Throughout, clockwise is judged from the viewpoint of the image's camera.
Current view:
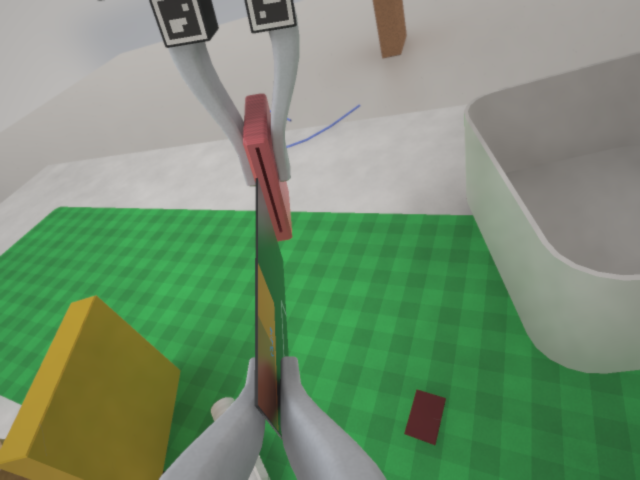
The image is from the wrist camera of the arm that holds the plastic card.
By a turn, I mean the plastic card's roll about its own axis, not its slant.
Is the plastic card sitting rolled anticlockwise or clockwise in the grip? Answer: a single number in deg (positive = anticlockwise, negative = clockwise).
12
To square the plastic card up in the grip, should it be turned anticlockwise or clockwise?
clockwise
